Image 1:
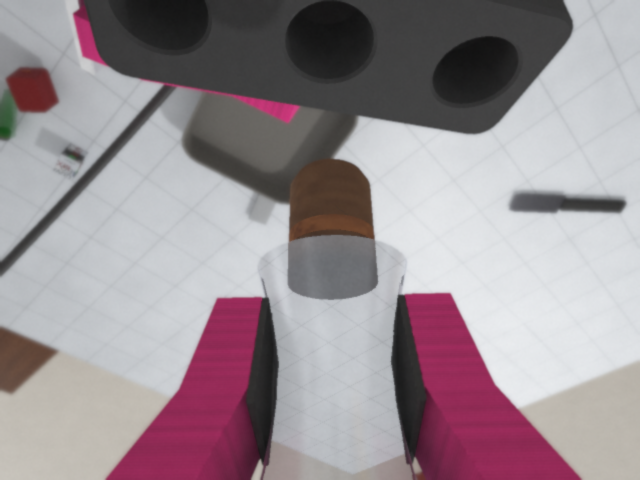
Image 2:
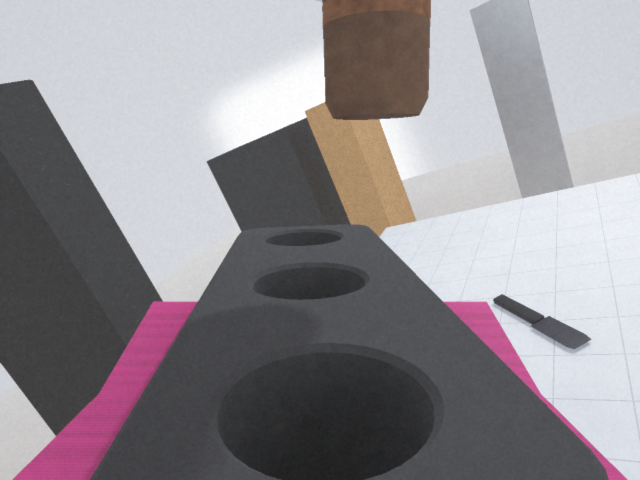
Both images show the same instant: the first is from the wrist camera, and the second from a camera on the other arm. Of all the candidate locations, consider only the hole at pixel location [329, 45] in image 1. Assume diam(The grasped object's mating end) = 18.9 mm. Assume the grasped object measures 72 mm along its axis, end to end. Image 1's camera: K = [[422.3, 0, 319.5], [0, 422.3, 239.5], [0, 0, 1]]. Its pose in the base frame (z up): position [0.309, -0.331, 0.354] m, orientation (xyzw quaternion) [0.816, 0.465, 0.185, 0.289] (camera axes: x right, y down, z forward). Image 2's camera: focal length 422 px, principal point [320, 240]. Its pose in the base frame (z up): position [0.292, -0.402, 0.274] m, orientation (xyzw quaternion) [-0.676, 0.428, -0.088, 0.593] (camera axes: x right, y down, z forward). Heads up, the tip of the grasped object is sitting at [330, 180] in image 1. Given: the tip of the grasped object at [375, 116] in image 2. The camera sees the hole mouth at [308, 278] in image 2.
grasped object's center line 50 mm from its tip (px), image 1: [335, 402]
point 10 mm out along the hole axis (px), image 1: [330, 74]
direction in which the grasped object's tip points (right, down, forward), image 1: [-0.01, -0.88, 0.47]
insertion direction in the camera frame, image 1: [-0.01, -0.88, 0.47]
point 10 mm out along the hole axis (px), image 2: [306, 227]
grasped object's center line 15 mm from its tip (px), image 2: [375, 29]
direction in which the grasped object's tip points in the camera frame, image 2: [0.03, 0.98, 0.21]
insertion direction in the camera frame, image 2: [0.03, 0.98, 0.21]
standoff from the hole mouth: 30 mm
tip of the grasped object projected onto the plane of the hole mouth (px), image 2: [376, 270]
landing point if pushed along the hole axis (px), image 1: [327, 90]

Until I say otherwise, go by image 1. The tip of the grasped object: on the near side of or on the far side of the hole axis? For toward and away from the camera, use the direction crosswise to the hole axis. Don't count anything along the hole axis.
far side

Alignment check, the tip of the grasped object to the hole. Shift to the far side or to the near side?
near side

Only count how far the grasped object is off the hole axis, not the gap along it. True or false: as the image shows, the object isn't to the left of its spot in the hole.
False

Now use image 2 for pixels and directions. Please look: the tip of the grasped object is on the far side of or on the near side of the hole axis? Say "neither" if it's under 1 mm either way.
far side

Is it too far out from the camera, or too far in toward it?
Too far out from the camera, 5 mm.

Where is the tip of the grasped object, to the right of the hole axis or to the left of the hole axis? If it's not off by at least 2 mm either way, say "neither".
right

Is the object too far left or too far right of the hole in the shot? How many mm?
Right, 13 mm
